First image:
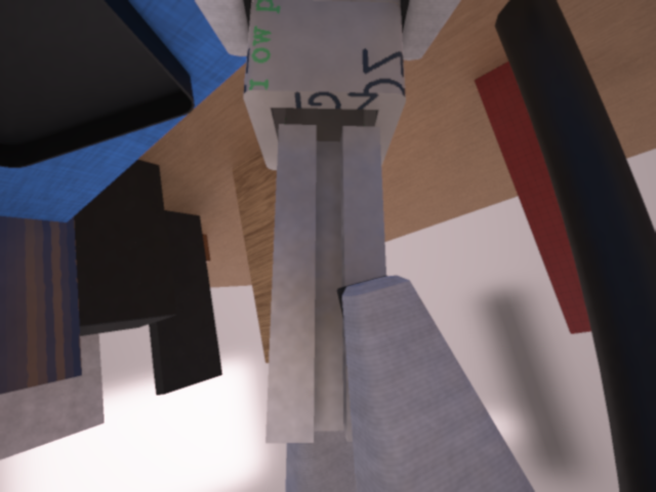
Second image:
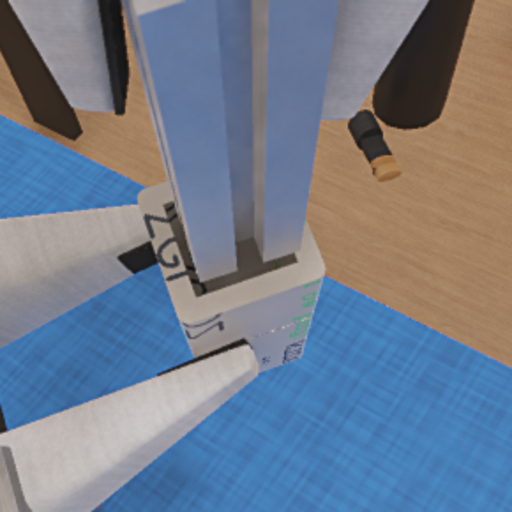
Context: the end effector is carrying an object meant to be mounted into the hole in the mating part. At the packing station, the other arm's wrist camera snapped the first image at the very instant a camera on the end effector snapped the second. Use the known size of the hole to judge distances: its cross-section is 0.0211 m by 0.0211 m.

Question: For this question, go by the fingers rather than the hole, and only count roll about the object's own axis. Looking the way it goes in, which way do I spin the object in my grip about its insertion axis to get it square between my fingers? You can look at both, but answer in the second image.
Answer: Clockwise
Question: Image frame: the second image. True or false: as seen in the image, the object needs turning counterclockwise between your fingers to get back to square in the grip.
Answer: False
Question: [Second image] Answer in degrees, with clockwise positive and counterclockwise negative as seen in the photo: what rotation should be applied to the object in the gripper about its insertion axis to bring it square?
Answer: +18°
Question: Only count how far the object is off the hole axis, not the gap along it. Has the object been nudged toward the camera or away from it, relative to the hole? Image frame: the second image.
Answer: Away from it
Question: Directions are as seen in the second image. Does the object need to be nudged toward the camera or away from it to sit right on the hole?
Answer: Toward it
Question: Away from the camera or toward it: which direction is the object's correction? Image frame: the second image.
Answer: Toward the camera.
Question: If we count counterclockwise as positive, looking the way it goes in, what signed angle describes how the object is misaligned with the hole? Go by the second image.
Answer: -2°
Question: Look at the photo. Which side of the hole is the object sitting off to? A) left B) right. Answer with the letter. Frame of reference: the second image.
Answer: B
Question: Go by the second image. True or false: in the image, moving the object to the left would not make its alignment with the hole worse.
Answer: True
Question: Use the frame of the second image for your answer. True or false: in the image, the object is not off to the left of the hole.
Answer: True
